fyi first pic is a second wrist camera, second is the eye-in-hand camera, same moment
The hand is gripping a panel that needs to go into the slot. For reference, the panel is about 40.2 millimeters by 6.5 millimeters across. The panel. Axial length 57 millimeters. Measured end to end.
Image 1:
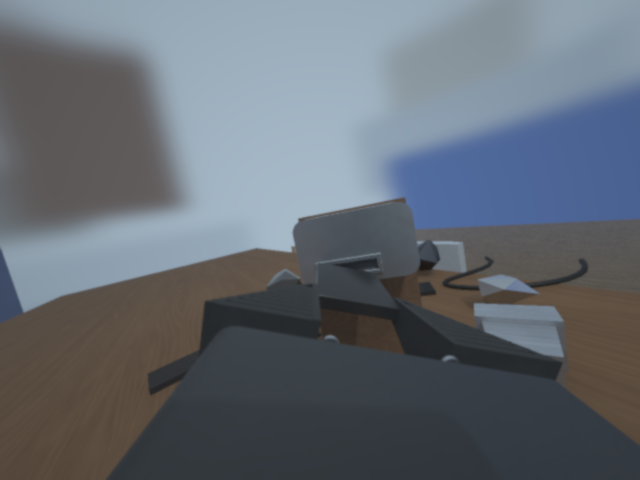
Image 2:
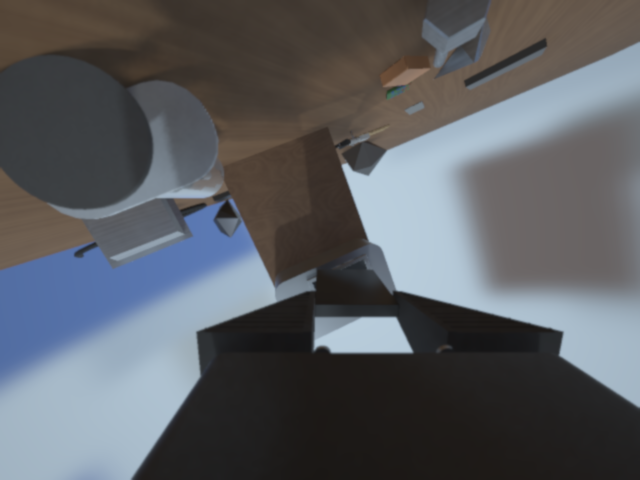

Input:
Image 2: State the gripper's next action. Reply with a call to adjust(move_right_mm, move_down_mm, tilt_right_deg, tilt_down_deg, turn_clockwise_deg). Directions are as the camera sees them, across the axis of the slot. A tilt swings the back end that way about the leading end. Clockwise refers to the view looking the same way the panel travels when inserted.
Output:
adjust(-2.0, 2.5, 10, -1, -22)
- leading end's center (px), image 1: (344, 271)
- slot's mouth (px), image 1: (348, 267)
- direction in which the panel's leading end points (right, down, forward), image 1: [0.00, -0.17, 0.99]
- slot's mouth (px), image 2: (340, 275)
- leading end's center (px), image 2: (344, 273)
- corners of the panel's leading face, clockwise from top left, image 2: (316, 269), (373, 269), (372, 278), (316, 278)
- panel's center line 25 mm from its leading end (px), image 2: (348, 286)
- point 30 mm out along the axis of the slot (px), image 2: (353, 290)
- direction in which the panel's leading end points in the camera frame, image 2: [0.00, -0.17, 0.99]
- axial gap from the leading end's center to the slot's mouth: 4 mm
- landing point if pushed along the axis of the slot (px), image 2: (343, 272)
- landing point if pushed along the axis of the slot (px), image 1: (345, 270)
